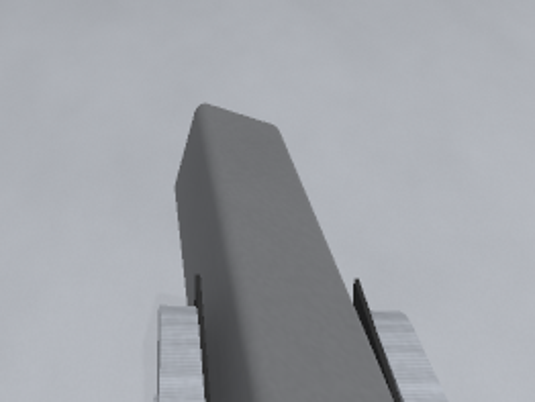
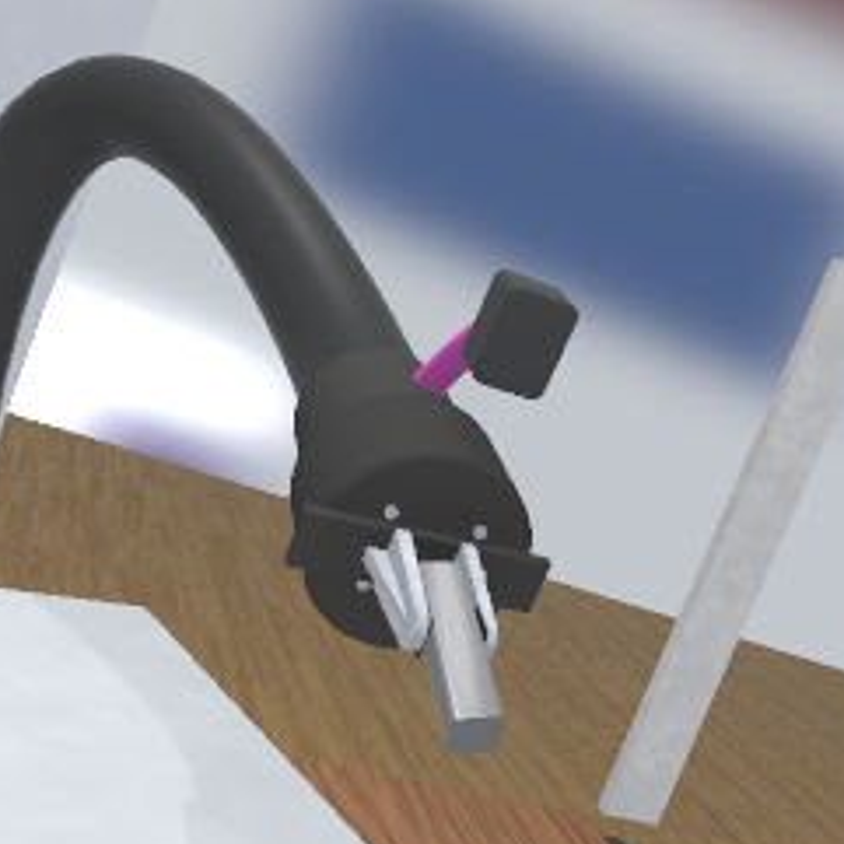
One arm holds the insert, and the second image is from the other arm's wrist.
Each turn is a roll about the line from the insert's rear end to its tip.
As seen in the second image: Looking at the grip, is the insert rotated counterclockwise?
Yes

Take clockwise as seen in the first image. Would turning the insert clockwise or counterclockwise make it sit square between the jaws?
Counterclockwise

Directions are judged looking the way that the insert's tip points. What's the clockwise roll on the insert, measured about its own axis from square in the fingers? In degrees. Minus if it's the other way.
16

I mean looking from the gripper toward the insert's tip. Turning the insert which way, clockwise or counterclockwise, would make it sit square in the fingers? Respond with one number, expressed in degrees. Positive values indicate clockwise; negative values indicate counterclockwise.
-16
